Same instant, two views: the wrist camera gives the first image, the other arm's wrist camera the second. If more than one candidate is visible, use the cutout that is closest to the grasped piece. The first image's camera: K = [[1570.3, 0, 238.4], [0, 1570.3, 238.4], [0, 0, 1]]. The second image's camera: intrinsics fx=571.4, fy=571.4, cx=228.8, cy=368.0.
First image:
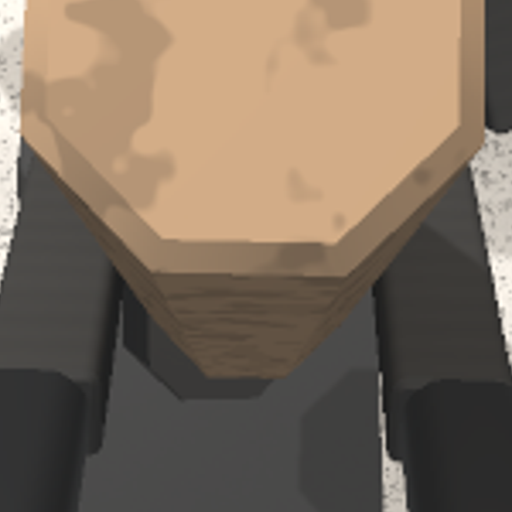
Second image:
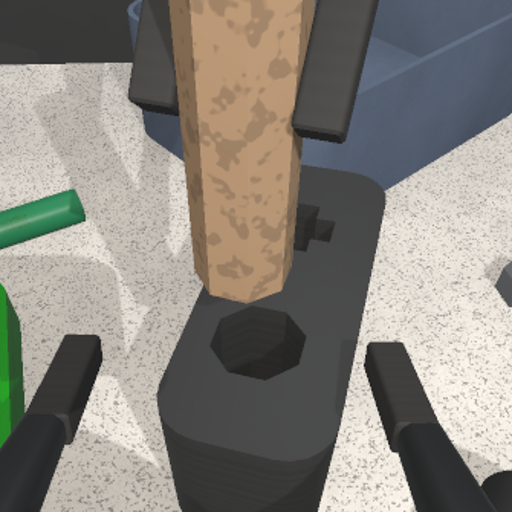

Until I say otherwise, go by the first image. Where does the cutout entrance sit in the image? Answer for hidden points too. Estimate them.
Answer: (216, 305)
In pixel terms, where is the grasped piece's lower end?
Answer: (248, 285)
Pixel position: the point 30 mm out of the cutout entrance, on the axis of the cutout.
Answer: (209, 279)
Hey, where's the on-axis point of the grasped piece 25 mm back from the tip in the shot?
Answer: (248, 257)
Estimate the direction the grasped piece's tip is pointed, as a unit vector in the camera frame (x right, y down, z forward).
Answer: [0.00, 0.13, 0.99]
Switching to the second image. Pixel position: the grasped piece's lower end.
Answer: (243, 272)
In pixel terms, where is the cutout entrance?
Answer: (258, 341)
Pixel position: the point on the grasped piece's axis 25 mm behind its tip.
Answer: (242, 170)
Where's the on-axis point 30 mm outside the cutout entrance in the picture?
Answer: (261, 246)
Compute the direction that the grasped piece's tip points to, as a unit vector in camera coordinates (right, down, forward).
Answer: [0.02, 0.60, 0.80]
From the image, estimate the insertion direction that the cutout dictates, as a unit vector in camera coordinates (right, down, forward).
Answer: [0.02, 0.60, 0.80]
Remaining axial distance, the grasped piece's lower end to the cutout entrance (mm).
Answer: 22.0 mm
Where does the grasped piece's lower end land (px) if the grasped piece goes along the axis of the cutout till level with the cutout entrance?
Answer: (243, 338)
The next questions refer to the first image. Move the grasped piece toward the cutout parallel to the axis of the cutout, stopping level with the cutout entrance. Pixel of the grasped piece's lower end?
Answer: (248, 304)
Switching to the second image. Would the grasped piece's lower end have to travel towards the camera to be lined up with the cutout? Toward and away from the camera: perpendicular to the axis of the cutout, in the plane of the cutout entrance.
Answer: yes
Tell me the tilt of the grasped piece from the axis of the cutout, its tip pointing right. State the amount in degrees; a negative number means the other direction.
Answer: 0
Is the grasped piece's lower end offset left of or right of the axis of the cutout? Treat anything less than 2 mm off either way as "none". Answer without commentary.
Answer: left
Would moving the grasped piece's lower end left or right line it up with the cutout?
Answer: right
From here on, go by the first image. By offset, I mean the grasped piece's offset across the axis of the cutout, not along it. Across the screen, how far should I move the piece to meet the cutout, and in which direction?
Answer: 3.8 mm to the left
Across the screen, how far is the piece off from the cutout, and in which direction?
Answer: 3.8 mm to the right
